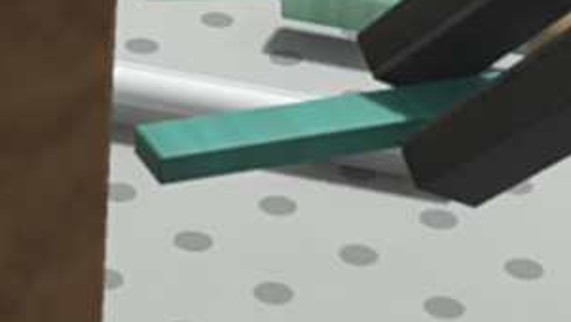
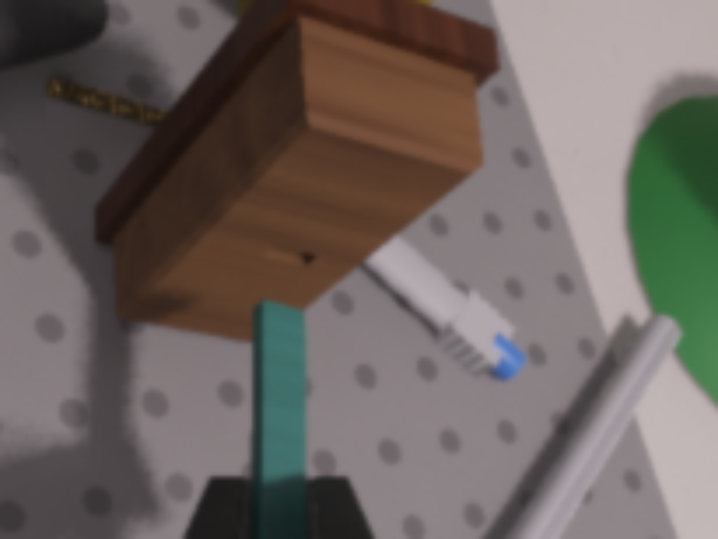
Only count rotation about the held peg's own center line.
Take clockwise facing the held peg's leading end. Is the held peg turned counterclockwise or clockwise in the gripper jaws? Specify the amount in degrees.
counterclockwise, 31 degrees
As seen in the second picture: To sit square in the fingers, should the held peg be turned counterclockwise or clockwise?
counterclockwise
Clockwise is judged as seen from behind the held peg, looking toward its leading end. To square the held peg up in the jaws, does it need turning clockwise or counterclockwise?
counterclockwise
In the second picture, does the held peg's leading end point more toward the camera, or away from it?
away
